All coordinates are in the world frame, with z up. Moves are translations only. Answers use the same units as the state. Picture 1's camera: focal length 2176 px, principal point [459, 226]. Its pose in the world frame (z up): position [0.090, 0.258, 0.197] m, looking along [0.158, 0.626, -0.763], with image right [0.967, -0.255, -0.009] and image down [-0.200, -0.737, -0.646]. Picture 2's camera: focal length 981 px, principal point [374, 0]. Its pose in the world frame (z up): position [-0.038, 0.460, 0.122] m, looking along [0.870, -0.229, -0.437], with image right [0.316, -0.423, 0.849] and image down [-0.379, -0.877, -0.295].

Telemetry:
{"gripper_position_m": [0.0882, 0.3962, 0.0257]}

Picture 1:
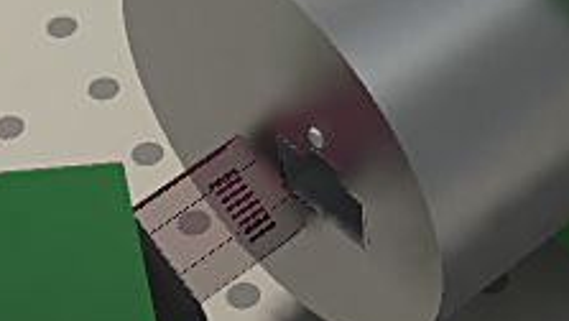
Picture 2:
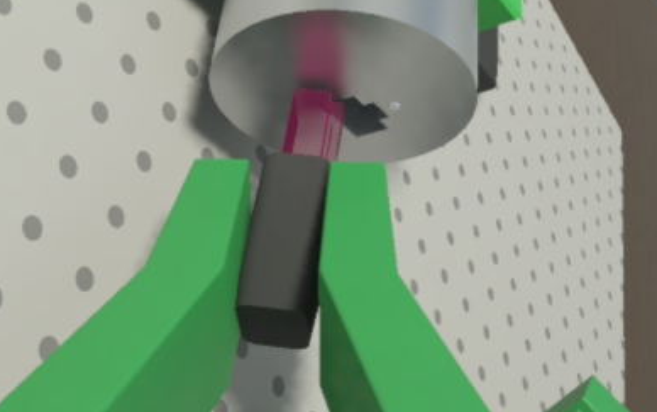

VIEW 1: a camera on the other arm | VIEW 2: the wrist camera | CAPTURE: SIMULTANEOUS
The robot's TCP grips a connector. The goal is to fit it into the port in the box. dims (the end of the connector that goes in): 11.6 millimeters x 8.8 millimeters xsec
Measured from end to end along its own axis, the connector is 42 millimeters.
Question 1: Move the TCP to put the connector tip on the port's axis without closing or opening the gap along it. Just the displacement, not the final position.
[0.0038, -0.0067, 0.0039]
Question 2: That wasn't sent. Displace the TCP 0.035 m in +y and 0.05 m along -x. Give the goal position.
[0.0382, 0.4312, 0.0257]
